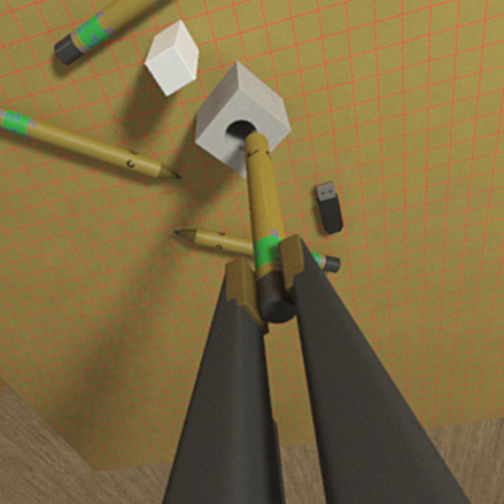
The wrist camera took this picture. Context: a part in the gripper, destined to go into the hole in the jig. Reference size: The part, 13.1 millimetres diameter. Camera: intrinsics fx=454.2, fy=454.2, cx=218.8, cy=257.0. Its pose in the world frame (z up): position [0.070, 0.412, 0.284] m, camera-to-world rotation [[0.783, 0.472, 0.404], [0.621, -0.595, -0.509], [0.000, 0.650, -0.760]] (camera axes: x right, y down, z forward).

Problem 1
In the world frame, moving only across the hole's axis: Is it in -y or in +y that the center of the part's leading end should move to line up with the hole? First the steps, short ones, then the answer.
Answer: Move right ≈ -7.5 mm, along [0.69, 0.72, 0.00]
Move away from the camera ≈ 2.4 mm, along [0.72, -0.69, 0.00]
y: -7.5 × 0.72 + 2.4 × -0.69 = -7.1 mm
=> -y
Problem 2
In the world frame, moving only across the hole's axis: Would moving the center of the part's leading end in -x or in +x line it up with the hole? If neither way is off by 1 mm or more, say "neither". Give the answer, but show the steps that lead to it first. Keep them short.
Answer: Move right ≈ -7.5 mm, along [0.69, 0.72, 0.00]
Move away from the camera ≈ 2.4 mm, along [0.72, -0.69, 0.00]
x: -7.5 × 0.69 + 2.4 × 0.72 = -3.4 mm
=> -x
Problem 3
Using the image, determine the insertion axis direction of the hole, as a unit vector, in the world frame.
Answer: [0.00, 0.00, -1.00]
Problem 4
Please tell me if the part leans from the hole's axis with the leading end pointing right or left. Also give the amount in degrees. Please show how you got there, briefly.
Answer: Leading end at [254, 130]
50 mm back along its center line: [260, 177]
If it were straight, that would be at [260, 177]
The difference has a component of 0.0 px right
At about 2.14 px/mm, that's 0.0 / 2.14 = 0.0 mm
Its back end leans asin(0.0 / 50) = 0° that way
=> 0 degrees
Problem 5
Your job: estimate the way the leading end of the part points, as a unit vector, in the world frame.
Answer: [0.00, 0.00, -1.00]
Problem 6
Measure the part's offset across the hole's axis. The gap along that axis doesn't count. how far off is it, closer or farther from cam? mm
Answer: closer, 2.4 mm
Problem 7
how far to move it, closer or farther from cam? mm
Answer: farther, 2.4 mm
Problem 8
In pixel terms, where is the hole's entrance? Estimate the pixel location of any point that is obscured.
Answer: [241, 135]
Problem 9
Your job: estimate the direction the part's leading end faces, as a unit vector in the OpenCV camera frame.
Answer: [0.00, -0.65, 0.76]
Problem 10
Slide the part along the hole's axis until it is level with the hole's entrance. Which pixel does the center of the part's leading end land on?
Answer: [254, 129]
